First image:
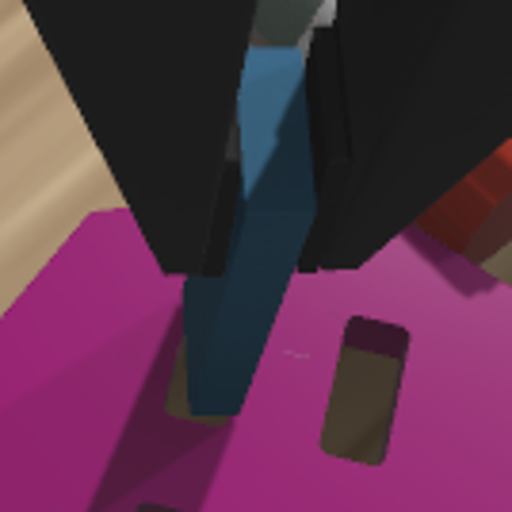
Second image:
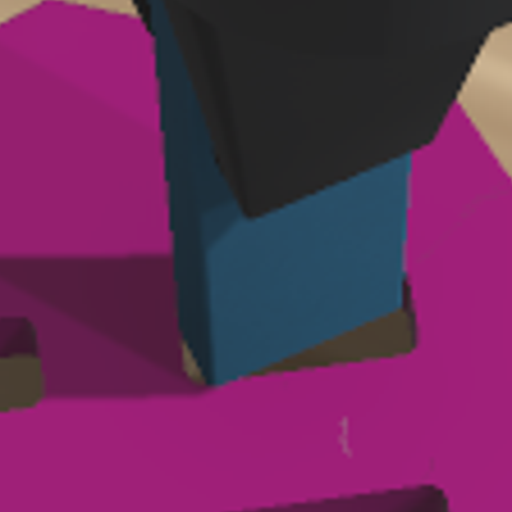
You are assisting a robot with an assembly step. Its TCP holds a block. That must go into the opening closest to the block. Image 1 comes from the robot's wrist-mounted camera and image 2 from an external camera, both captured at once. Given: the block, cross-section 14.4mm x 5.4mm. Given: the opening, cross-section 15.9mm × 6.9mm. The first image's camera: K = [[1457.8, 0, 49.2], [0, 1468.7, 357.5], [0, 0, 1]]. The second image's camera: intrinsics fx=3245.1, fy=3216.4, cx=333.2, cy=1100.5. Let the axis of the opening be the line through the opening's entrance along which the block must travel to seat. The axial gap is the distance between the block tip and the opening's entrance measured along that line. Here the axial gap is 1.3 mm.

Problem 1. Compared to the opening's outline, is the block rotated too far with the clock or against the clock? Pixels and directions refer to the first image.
against
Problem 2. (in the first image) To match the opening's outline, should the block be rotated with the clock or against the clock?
with
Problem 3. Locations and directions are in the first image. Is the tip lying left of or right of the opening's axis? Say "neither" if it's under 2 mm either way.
neither
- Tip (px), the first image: [210, 350]
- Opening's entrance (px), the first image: [211, 351]
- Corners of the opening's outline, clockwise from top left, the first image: [196, 276], [259, 291], [225, 429], [160, 412]
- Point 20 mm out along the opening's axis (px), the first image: [224, 272]
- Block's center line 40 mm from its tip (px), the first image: [264, 164]
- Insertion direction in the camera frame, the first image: [0.04, 0.36, 0.93]
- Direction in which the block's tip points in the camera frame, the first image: [0.00, 0.36, 0.93]
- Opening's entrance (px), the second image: [297, 323]
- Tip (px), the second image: [290, 315]
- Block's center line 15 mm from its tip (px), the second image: [289, 211]
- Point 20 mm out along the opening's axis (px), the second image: [291, 172]
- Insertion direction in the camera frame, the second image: [0.01, 0.23, 0.97]
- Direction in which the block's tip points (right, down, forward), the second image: [-0.01, 0.20, 0.98]
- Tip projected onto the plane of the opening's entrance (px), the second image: [290, 324]
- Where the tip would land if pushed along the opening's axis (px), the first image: [210, 355]
